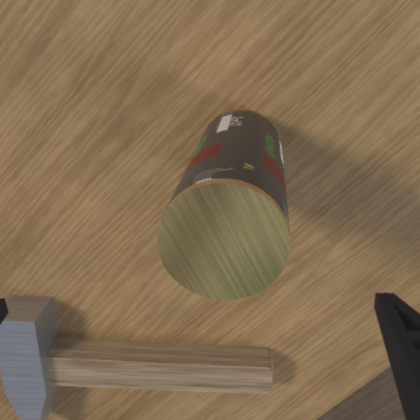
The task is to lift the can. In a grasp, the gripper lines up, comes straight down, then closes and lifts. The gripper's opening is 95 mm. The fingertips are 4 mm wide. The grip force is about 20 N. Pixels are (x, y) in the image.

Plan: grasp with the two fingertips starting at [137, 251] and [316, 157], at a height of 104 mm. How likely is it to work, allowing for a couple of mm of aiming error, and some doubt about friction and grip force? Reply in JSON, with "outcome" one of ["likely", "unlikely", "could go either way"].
{"outcome": "likely"}
